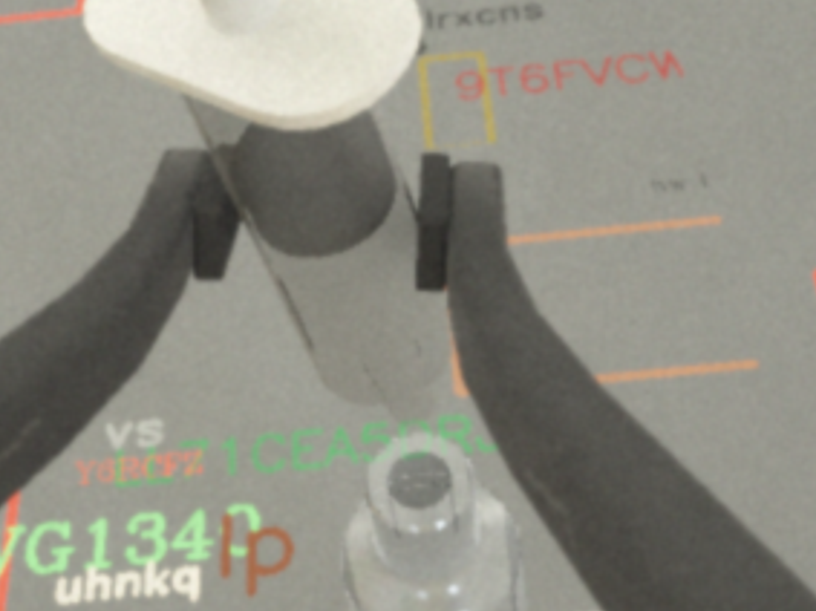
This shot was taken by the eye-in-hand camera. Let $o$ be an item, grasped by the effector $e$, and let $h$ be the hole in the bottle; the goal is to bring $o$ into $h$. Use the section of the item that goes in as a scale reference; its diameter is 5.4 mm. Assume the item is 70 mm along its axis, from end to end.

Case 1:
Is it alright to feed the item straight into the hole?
No. Tilt the item's top 8 deg right and 2 deg farther from the camera, pivoting on its leading end. Shift the item 1.3 mm closer to the camera. Then guide it straight in.
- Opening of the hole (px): [418, 479]
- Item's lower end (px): [412, 406]
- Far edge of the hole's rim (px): [414, 451]
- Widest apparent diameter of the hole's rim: 65 px
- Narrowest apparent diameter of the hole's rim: 57 px
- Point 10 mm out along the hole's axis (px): [409, 421]
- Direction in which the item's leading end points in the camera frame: [0.24, 0.68, 0.69]
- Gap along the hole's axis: 10.5 mm
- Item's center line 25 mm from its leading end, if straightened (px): [386, 236]
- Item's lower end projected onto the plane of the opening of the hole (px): [421, 467]
